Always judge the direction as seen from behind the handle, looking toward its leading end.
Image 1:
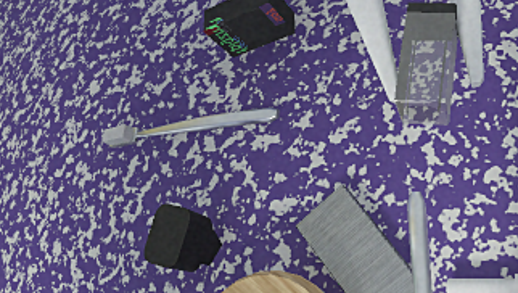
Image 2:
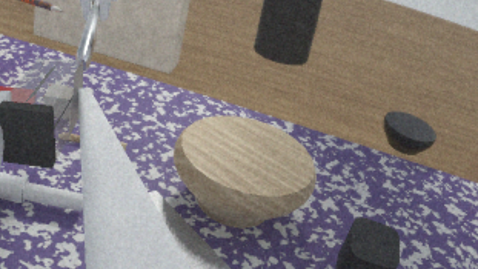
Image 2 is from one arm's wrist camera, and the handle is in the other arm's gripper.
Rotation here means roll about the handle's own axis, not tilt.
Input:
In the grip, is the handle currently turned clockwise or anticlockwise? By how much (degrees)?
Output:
0.0°

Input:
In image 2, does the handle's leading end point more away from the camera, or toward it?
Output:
Toward
